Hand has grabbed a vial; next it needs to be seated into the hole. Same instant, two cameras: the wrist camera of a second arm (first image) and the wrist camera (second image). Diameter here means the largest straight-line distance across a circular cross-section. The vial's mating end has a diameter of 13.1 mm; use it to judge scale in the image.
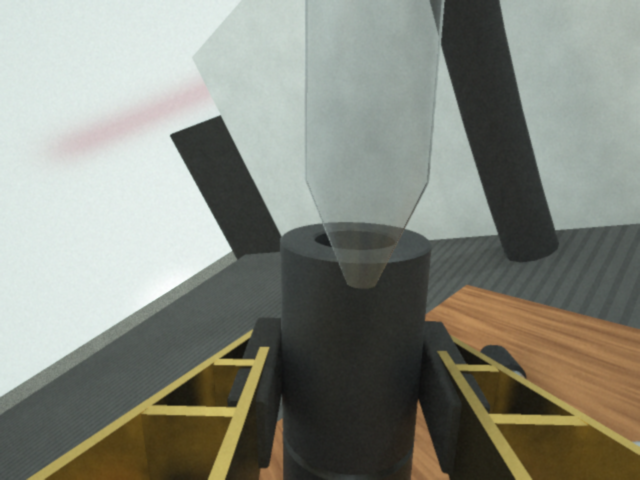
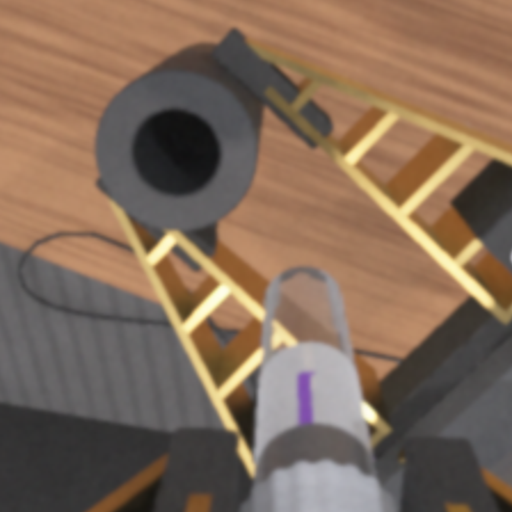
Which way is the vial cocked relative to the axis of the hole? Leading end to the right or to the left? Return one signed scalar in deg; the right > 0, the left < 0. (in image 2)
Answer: 0

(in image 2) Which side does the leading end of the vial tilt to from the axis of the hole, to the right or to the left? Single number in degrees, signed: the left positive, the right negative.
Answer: 0

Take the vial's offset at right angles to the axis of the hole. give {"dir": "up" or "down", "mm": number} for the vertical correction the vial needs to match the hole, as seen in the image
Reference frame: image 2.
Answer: {"dir": "up", "mm": 22.6}

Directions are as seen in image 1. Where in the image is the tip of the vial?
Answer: (361,283)

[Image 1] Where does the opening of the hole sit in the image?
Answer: (354,237)

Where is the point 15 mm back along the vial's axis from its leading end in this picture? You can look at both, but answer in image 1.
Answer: (367,148)

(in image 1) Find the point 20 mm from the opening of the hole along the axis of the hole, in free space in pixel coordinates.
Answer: (358,129)

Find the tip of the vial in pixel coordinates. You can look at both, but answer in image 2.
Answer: (302,281)

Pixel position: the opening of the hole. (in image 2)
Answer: (176,153)

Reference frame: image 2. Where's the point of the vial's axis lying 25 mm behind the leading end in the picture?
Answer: (305,332)

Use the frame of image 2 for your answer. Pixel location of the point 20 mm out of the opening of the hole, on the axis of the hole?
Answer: (161,176)

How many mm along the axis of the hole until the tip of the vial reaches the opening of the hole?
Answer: 2.9 mm

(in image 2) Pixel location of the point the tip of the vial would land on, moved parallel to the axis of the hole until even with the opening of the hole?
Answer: (301,276)

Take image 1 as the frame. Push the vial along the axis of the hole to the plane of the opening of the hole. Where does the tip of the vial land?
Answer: (360,307)

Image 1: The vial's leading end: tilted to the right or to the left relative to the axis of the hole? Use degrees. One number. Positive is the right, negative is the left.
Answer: 0
